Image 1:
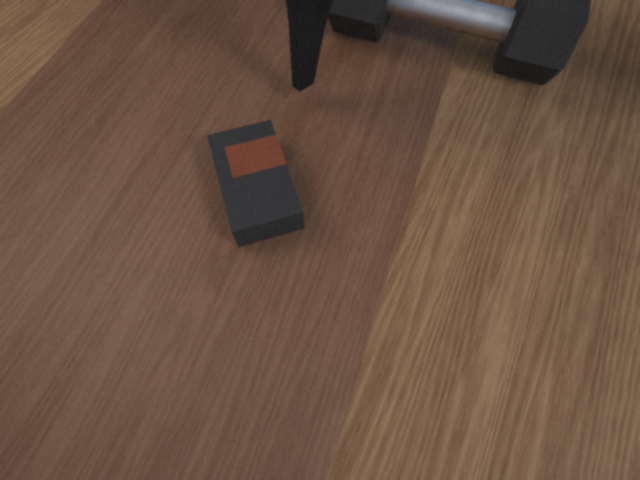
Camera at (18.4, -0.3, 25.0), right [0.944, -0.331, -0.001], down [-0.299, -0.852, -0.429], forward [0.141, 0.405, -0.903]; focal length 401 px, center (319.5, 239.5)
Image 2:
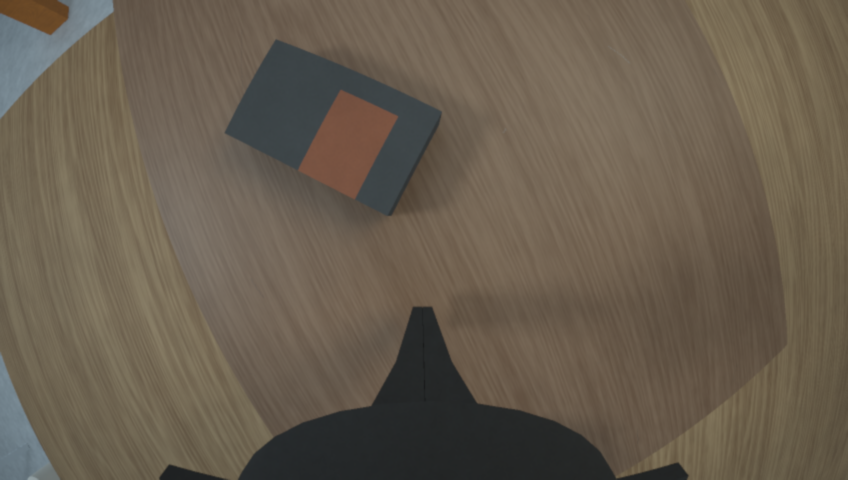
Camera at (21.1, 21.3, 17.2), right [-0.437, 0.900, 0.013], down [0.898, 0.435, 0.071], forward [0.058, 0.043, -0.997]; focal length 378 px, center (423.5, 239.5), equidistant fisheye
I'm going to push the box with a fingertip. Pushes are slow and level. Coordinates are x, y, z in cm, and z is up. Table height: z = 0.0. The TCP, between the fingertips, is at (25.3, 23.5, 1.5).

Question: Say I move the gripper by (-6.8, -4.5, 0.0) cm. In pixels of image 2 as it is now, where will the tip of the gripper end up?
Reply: (397, 133)

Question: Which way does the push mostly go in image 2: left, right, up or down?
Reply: up

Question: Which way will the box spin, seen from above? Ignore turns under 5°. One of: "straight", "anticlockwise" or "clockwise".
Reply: anticlockwise
